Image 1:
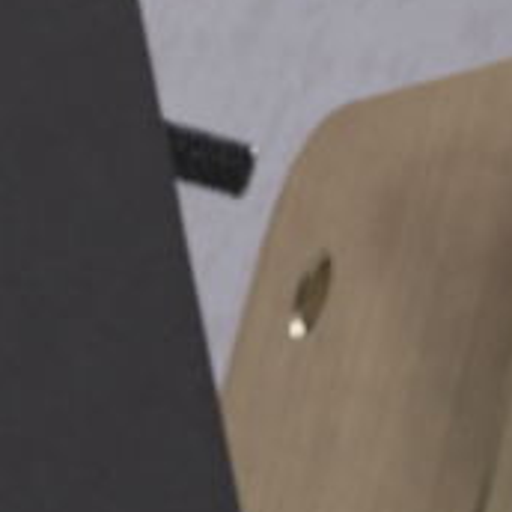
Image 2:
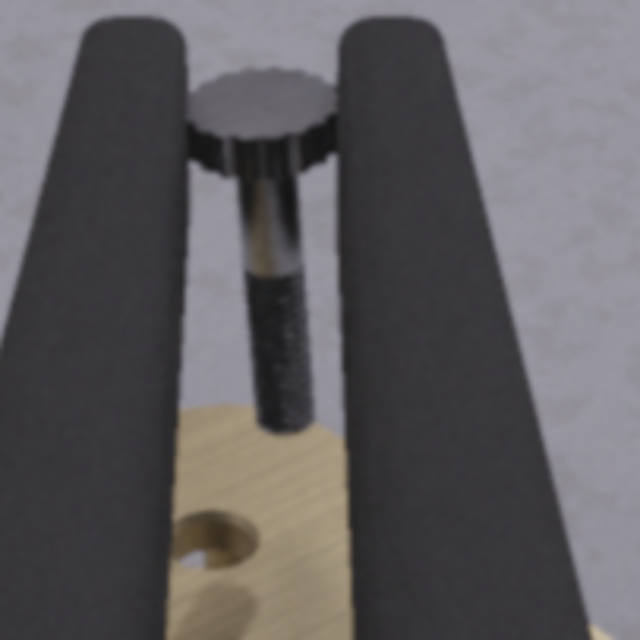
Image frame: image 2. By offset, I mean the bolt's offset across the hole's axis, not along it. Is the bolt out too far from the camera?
Yes

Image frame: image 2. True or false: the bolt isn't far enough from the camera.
False

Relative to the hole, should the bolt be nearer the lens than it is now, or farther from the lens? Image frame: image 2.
Nearer

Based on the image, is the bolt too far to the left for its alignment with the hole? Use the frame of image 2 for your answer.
No

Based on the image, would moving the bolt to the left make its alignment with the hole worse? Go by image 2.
No

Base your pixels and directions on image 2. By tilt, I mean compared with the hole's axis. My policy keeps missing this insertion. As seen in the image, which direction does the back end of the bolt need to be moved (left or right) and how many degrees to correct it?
Right, 3.8 degrees

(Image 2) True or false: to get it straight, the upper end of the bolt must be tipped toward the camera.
True

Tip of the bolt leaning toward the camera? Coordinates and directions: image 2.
Yes

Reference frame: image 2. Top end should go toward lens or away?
toward
